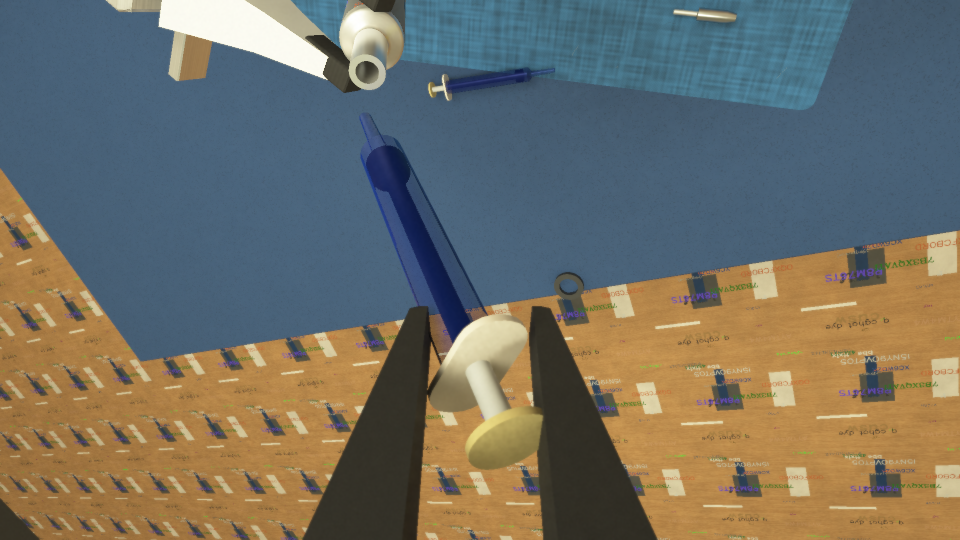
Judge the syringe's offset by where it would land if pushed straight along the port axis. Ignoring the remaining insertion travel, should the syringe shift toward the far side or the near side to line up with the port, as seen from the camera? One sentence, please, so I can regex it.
It should shift toward the near side.

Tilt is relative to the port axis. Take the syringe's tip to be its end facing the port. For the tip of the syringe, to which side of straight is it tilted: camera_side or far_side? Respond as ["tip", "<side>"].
["tip", "far_side"]

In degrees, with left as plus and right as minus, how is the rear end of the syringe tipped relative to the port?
-14°
